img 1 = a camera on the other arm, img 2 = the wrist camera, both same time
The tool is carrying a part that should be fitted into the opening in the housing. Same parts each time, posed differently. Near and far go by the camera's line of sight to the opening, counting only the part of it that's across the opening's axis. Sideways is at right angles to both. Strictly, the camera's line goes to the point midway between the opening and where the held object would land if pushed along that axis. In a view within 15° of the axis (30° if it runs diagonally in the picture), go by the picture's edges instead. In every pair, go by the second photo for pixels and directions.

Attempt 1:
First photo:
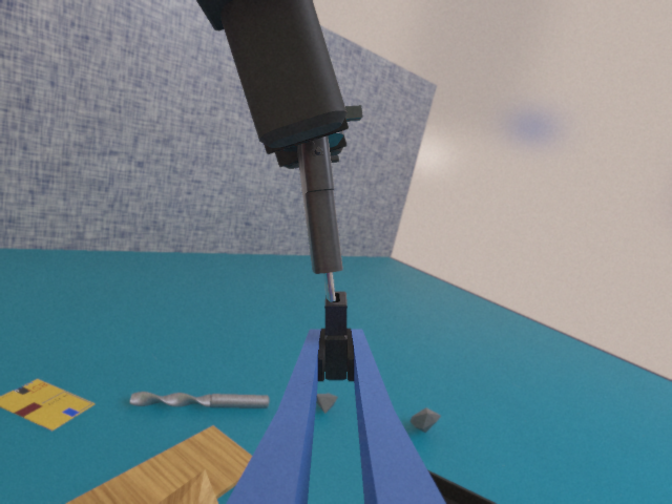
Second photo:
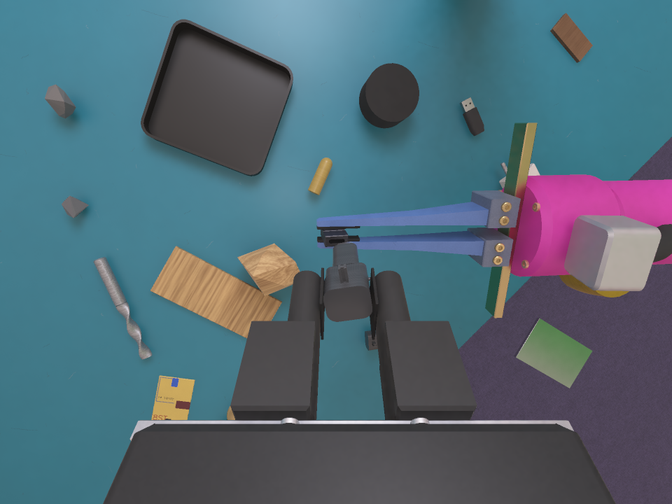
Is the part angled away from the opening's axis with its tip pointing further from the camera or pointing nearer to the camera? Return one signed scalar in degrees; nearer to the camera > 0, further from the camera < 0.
2.4
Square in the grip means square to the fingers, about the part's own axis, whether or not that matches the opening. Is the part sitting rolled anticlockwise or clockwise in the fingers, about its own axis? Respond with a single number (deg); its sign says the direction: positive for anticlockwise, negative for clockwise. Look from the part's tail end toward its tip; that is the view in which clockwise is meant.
9.6

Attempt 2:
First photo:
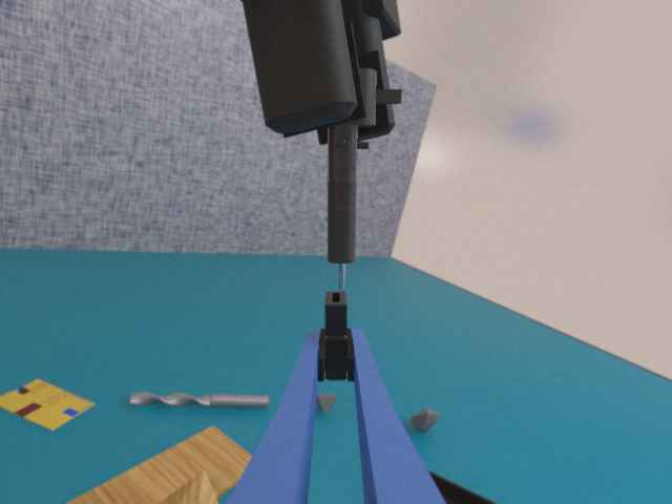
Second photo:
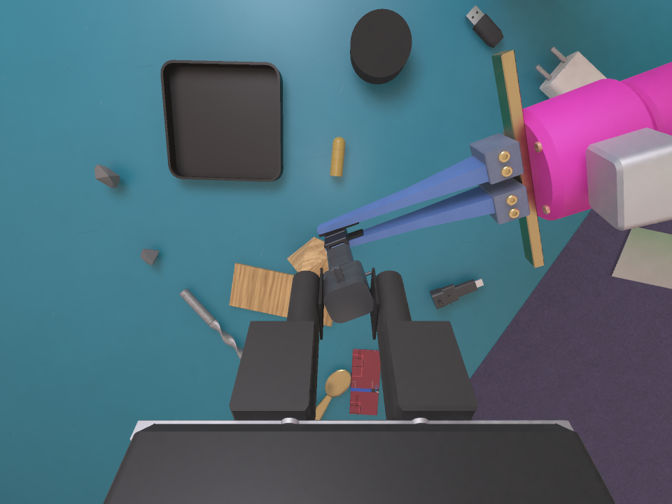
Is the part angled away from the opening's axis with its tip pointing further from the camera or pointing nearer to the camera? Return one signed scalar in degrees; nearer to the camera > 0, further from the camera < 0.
-1.0
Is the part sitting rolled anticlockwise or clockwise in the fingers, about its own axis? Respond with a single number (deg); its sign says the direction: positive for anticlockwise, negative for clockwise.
21.1

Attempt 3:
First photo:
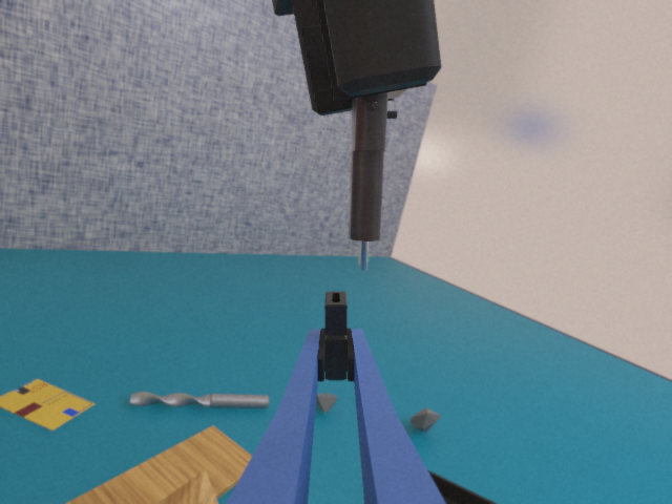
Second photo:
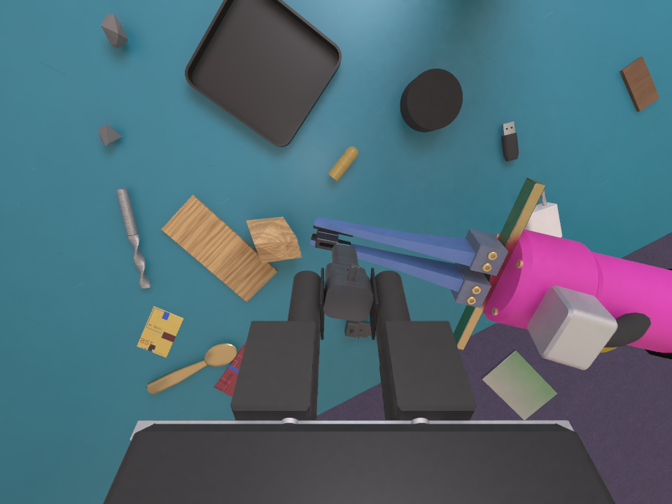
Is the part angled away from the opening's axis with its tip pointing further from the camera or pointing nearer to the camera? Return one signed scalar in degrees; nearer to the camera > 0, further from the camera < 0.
-1.0
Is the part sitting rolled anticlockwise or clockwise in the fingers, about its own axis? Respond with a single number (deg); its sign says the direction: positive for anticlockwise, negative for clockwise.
-10.6

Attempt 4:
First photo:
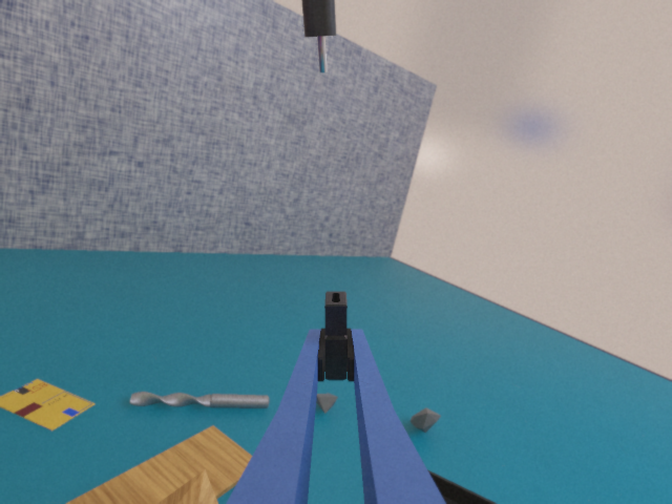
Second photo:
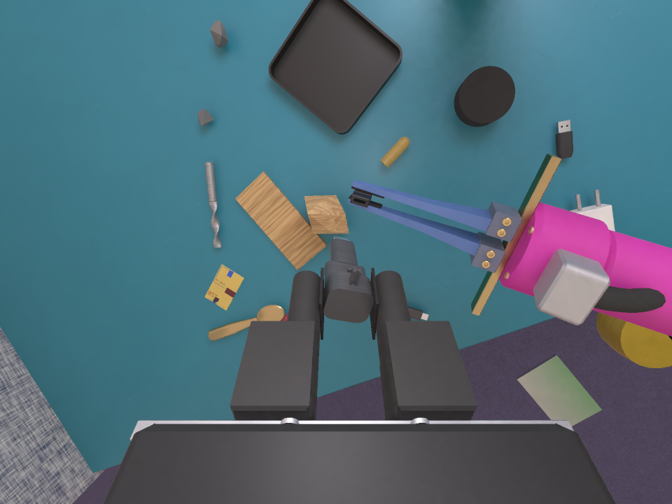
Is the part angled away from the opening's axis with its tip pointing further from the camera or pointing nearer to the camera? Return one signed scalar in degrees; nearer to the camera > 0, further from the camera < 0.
0.0
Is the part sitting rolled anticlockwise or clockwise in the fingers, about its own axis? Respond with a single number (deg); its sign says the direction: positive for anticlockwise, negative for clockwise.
-13.9

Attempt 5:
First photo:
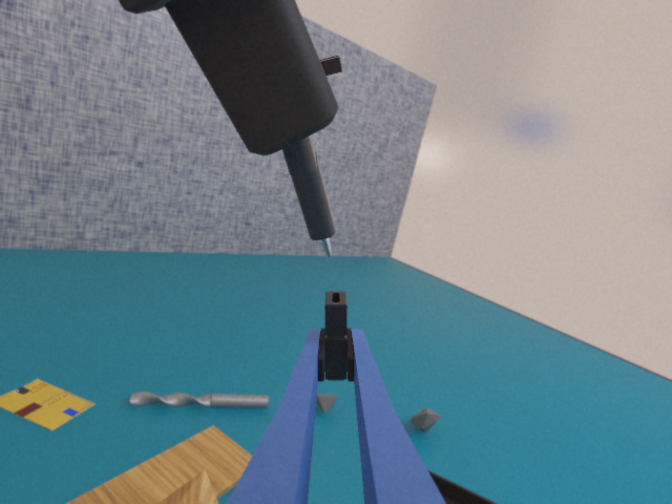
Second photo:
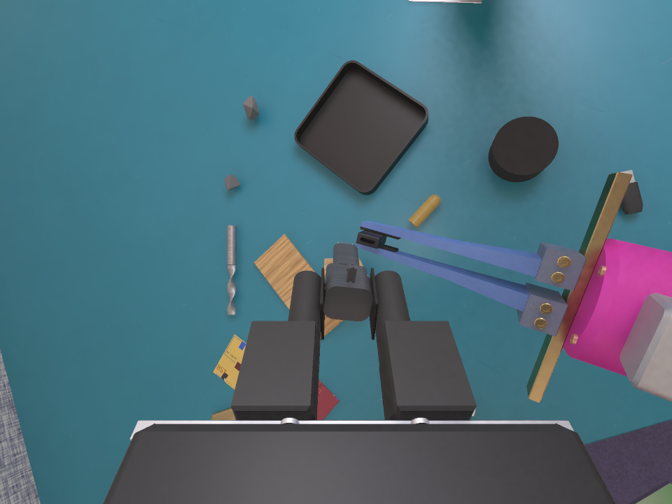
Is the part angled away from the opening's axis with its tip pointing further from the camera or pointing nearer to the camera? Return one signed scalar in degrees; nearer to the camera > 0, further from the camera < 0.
-9.5
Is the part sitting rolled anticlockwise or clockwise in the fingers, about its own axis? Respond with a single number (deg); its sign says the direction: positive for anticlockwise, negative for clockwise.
-6.8
